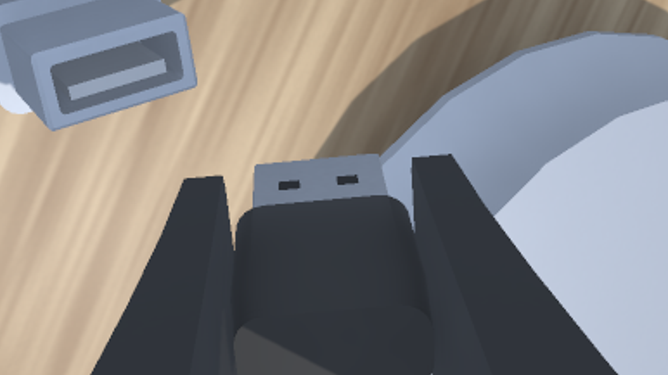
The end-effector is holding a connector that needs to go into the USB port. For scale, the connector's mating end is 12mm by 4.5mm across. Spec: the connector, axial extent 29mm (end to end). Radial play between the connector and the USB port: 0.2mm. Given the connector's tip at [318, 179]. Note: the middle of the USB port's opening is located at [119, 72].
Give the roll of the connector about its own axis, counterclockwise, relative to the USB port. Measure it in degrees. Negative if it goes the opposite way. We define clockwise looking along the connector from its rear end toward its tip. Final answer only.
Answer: -3
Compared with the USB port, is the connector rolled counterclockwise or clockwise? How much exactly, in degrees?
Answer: 3° clockwise
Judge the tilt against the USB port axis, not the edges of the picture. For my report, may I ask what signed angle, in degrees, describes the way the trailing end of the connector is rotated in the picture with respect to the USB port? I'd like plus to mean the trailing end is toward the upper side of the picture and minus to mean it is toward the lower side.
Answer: -3°
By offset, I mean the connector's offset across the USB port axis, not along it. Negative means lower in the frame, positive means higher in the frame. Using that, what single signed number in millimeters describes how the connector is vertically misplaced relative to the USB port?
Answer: -10.8 mm
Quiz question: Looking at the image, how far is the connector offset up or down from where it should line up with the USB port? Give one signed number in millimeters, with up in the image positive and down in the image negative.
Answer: -10.8 mm
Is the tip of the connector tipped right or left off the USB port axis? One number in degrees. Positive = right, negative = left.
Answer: +27
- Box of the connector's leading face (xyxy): [253, 152, 381, 205]
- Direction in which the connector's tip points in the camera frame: [0.01, -0.39, 0.92]
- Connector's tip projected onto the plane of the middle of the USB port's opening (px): [280, 153]
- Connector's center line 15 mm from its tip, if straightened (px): [404, 238]
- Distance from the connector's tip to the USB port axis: 20.0 mm
